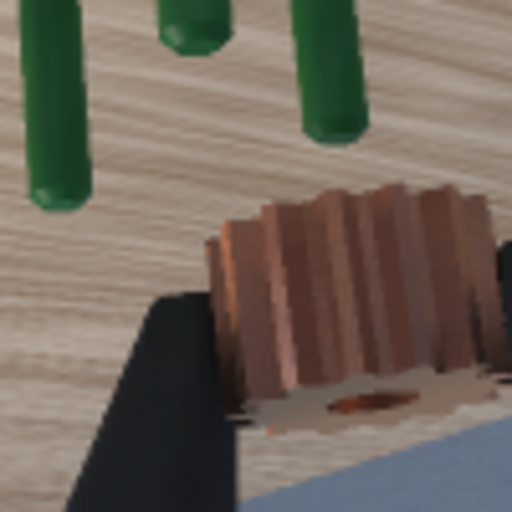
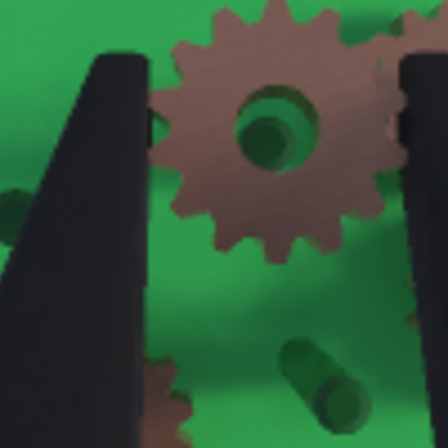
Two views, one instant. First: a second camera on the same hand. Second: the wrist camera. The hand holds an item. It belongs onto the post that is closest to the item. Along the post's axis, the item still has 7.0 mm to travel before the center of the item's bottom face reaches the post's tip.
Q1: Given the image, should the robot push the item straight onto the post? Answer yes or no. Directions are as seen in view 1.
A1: Yes. It's lined up and straight, so slide it straight on.

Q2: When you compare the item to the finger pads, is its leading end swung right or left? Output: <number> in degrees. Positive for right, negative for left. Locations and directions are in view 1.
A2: 0
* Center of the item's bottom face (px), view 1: (348, 227)
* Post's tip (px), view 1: (338, 140)
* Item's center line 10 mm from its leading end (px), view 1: (366, 356)
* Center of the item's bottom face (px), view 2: (272, 138)
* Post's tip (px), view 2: (268, 143)
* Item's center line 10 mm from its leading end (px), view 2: (276, 130)
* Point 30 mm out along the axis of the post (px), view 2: (289, 132)
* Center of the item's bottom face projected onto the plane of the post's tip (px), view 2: (268, 140)
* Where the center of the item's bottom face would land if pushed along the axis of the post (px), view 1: (338, 141)
